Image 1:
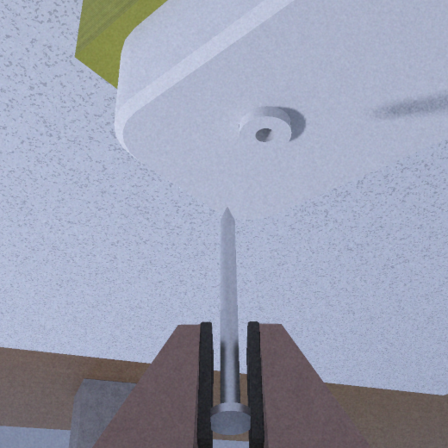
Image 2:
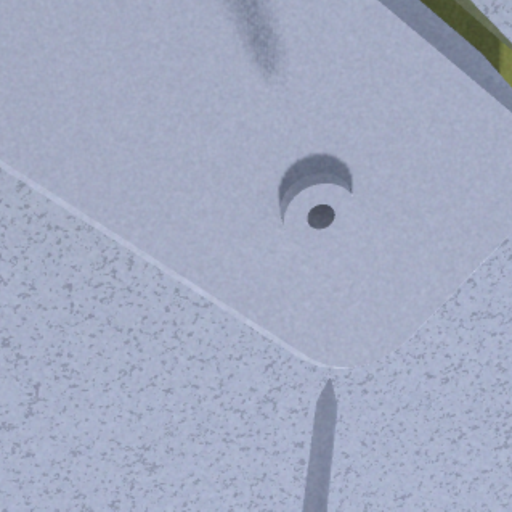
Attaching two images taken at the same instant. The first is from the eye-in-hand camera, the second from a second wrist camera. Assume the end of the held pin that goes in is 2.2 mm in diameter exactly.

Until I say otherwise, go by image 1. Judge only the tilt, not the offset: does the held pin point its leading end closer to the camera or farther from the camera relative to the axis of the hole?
farther

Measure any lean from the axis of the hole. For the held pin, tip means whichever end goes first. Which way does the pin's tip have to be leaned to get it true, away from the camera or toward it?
Toward

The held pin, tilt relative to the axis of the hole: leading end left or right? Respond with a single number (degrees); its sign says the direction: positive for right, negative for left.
-1

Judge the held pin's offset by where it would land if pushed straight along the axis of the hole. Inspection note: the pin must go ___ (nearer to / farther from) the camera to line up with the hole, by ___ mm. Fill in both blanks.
Farther from, 4.5 mm

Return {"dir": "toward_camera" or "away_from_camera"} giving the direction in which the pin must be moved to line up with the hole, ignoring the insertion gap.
{"dir": "away_from_camera"}

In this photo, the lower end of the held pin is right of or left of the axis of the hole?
left

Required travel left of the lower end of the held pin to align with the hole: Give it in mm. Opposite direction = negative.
-6.5
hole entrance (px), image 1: (265, 135)
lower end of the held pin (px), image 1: (227, 207)
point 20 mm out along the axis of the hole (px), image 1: (269, 234)
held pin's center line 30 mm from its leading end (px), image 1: (229, 365)
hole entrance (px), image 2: (321, 216)
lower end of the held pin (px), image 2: (329, 379)
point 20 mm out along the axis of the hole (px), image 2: (367, 333)
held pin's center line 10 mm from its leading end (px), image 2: (320, 461)
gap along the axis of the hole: 17.7 mm
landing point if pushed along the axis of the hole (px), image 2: (294, 271)
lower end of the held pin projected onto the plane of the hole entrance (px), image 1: (226, 118)
